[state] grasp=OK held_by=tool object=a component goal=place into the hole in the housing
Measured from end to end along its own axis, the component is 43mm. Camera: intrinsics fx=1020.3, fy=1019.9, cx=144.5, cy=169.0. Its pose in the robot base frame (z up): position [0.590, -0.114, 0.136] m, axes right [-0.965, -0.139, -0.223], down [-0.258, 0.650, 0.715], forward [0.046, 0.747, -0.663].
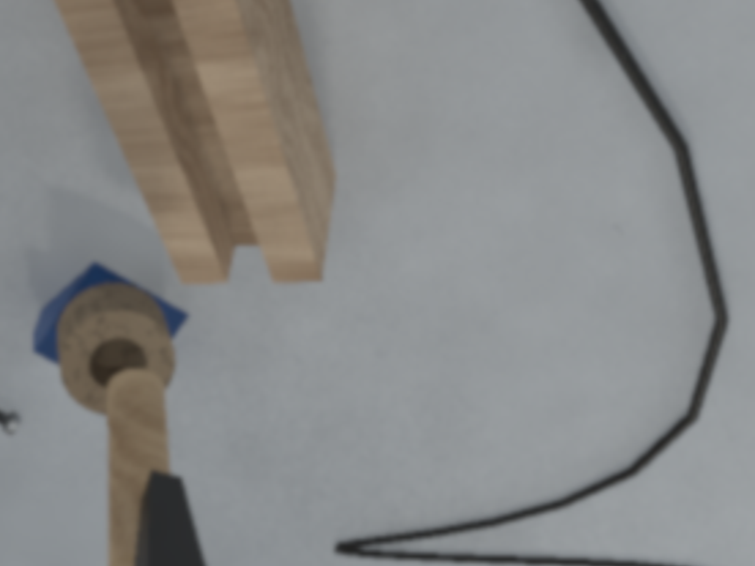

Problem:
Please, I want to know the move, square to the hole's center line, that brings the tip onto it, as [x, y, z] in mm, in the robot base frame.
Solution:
[2.8, -0.4, 0.6]
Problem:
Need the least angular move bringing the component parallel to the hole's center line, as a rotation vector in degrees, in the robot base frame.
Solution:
[17, -3, 3]
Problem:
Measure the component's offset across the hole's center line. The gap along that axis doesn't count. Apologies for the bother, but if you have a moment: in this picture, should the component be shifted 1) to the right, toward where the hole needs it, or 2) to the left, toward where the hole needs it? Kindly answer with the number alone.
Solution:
2
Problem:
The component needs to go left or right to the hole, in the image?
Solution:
Left
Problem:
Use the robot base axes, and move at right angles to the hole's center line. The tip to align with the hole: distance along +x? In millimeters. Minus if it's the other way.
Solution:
+2.8
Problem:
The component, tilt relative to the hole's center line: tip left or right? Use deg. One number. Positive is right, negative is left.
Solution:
+7
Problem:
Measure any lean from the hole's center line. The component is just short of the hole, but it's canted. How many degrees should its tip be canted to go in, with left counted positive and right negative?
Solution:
+7°
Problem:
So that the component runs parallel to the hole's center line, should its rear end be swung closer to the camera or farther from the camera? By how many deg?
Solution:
16 degrees closer
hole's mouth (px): (118, 364)
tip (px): (135, 389)
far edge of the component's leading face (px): (140, 408)
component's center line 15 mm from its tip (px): (138, 445)
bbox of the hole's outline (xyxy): [88, 337, 147, 390]
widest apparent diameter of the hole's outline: 59 px
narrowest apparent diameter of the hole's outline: 52 px
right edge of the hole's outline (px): (146, 358)
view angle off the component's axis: 47 degrees
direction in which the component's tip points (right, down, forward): [-0.04, -0.57, 0.82]
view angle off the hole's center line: 28 degrees
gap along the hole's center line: 10.1 mm
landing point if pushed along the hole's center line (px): (130, 366)
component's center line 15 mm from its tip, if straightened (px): (144, 427)
